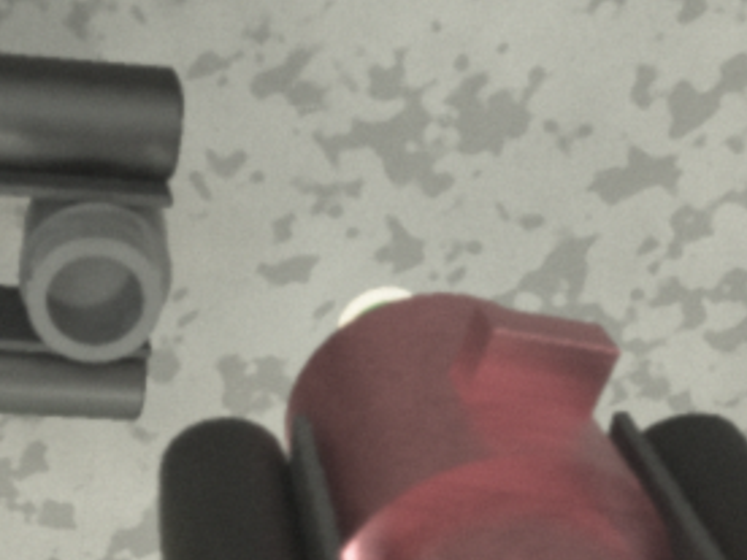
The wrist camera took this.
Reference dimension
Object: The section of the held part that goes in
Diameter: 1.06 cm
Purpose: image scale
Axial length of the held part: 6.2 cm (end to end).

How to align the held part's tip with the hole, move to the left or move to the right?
left
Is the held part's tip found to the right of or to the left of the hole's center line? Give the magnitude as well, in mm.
right, 33 mm
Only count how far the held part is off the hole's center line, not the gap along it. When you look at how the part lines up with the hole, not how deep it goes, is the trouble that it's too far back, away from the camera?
Yes
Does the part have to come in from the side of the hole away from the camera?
Yes
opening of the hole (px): (95, 301)
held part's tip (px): (381, 327)
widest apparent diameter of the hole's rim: 99 px
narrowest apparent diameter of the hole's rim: 90 px
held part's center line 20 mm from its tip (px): (418, 411)
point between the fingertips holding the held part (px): (444, 486)
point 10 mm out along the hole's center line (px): (95, 338)
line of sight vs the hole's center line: 25 degrees
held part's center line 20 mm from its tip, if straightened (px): (418, 411)
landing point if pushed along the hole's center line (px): (374, 309)
